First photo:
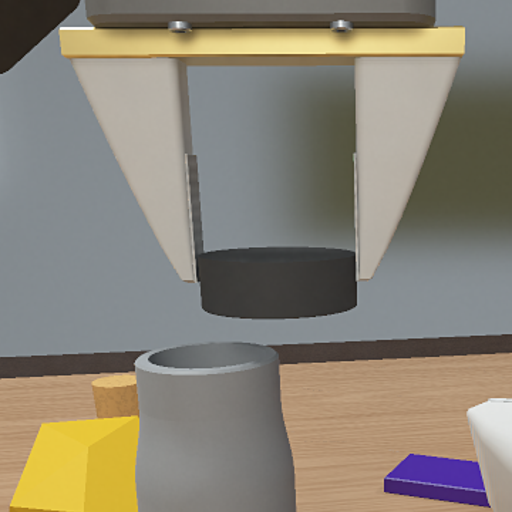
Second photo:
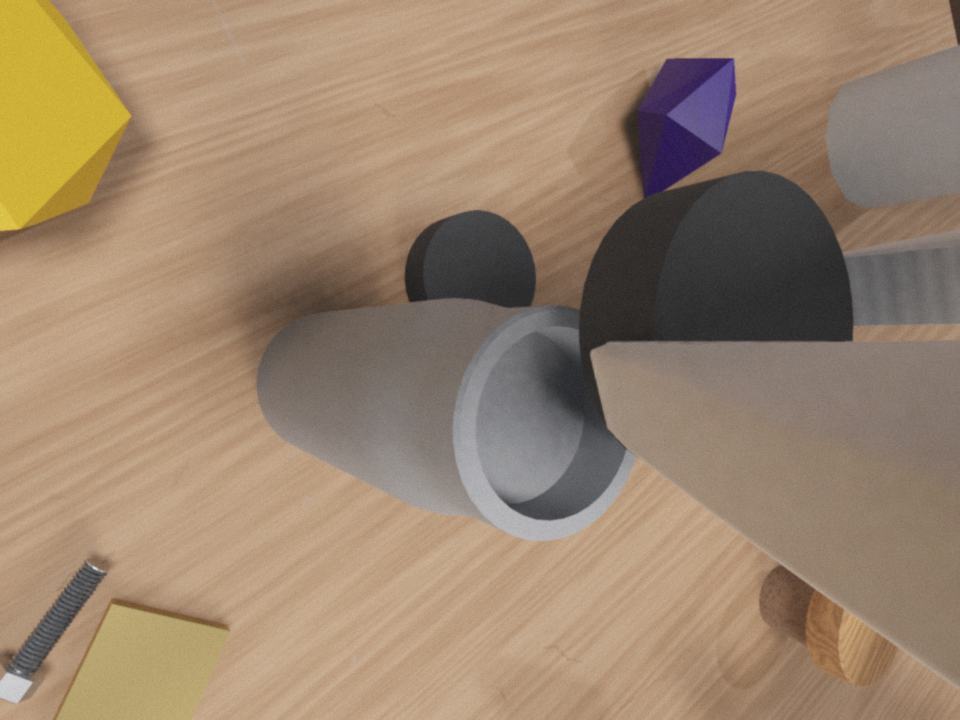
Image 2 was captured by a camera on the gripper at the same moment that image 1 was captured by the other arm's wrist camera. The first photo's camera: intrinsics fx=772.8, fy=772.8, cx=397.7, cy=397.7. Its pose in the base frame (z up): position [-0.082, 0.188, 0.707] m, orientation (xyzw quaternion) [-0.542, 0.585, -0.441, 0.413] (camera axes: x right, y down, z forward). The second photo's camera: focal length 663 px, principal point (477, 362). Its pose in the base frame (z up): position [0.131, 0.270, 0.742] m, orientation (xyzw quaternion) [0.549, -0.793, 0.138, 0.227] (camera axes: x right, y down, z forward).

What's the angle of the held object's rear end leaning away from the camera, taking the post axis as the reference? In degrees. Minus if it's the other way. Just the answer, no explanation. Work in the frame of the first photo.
-1
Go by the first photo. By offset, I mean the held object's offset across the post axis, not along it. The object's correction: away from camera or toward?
Toward the camera.
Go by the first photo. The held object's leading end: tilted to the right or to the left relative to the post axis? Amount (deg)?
0 deg
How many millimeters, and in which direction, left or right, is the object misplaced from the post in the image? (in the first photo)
17.9 mm, right
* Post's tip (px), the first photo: (207, 355)
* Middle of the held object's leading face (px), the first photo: (280, 305)
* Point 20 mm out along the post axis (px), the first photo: (201, 270)
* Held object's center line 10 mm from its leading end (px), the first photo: (278, 264)
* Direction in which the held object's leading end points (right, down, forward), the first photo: [0.00, 0.96, 0.28]
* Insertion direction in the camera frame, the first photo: [0.00, 0.96, 0.27]
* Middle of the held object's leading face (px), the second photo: (684, 330)
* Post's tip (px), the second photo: (559, 423)
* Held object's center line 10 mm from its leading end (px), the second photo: (747, 329)
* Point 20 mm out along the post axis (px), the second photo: (666, 442)
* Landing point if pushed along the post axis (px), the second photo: (630, 330)
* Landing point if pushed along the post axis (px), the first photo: (282, 347)
